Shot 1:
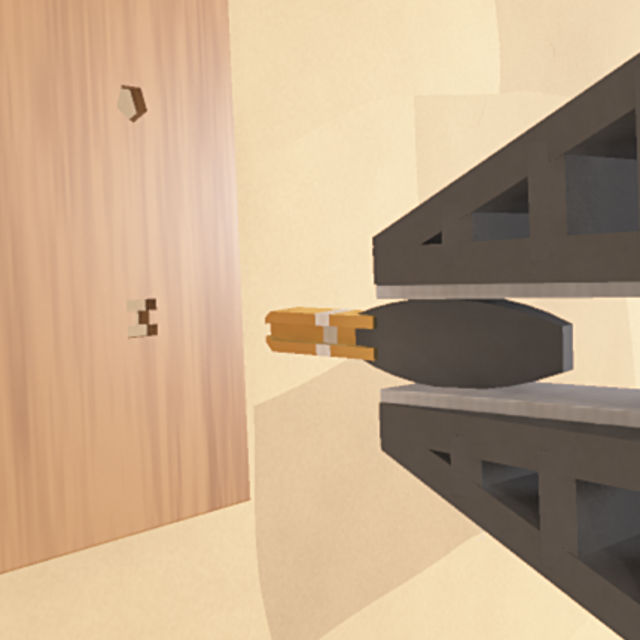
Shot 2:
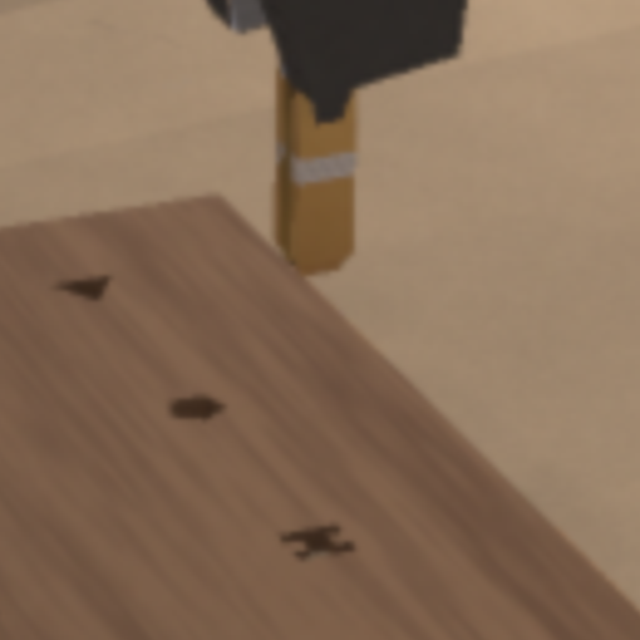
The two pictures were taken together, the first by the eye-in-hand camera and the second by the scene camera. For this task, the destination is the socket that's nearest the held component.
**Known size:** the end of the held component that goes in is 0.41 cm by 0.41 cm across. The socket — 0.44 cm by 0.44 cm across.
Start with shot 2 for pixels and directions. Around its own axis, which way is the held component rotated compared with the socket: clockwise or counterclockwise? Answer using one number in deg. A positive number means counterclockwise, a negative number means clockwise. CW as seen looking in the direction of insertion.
+3
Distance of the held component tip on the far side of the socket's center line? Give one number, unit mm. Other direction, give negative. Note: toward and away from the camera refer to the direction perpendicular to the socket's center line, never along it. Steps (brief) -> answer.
Shot 2: tip at (312, 266), socket at (317, 542)
Shot 1: tip at (274, 328), socket at (142, 318)
Let g be the gap along the axis, d the offset away from shot 2's camera, and s the offset to the right in shot 2
s ≈ -0.4 mm
In shot 2 it looks 18.7 mm out along the axis: 0.9 g + 0.43 d = 18.7
In shot 1 it looks 1.1 mm across the axis (down is positive): -0.95 d + 0.3 s = 1.1
Solving: g = 21.4 mm, d = -1.3 mm
Answer: -1.3
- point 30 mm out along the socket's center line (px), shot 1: (344, 317)
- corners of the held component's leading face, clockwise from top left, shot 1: (264, 317), (282, 314), (283, 339), (266, 342)
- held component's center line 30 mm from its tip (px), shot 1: (533, 345)
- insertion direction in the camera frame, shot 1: [-0.81, 0.01, 0.59]
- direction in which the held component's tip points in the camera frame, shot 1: [-0.81, -0.03, 0.58]
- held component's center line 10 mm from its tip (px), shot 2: (315, 132)
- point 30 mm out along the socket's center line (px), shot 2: (318, 141)
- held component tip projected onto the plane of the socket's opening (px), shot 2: (312, 550)
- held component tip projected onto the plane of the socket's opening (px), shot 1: (137, 327)
